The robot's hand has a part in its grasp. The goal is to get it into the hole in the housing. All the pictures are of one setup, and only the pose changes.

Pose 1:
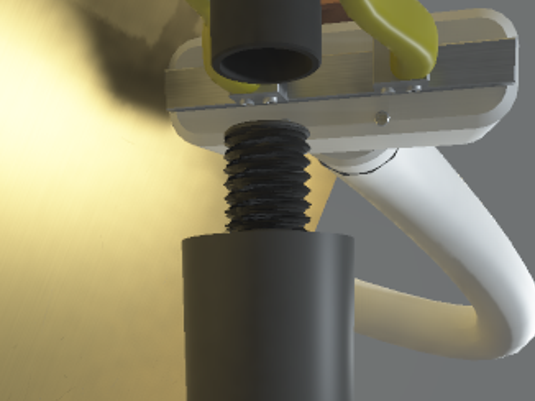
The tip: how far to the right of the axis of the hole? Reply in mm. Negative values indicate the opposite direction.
0
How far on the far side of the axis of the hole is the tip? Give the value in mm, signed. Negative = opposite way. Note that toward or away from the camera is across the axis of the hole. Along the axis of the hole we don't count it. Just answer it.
0
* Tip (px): (266, 131)
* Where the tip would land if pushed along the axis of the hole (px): (266, 66)
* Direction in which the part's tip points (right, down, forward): [-0.01, -1.00, -0.01]

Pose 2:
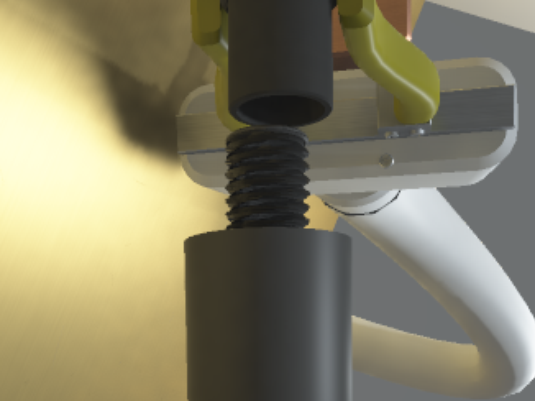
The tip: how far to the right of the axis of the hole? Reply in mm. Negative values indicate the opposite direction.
-3
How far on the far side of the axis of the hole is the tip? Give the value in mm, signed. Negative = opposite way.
-2
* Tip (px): (267, 137)
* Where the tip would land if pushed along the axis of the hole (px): (266, 109)
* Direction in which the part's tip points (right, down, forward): [-0.01, -1.00, 0.05]

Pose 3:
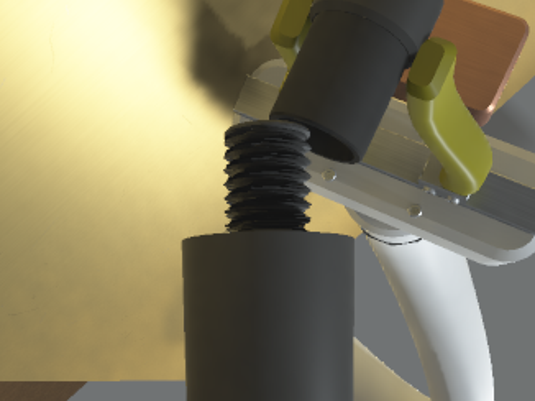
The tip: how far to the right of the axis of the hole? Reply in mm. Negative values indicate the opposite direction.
-9
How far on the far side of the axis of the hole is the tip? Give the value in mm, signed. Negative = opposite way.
-8
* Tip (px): (266, 131)
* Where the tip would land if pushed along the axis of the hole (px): (277, 109)
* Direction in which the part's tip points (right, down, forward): [-0.01, -1.00, -0.01]

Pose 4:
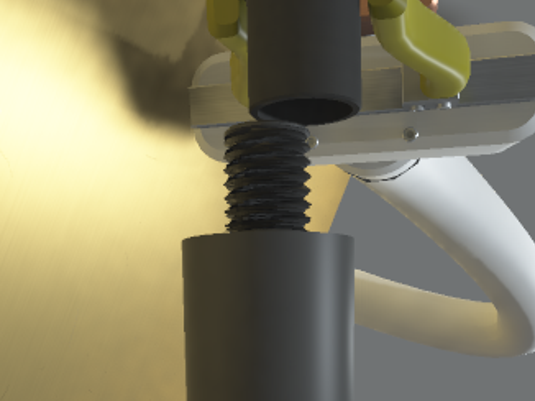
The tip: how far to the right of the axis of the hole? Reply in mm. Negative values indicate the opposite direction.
-7
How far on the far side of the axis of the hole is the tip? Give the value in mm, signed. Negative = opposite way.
2
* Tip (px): (266, 131)
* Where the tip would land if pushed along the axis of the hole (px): (266, 116)
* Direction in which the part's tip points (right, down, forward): [-0.01, -1.00, -0.01]

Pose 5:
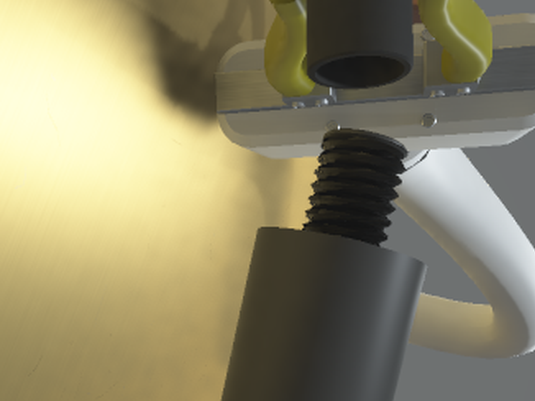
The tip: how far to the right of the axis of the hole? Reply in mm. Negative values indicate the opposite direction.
1
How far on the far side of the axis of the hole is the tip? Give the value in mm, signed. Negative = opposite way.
-6
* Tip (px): (365, 142)
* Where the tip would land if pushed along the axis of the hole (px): (364, 60)
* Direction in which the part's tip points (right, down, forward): [0.23, -0.97, 0.00]
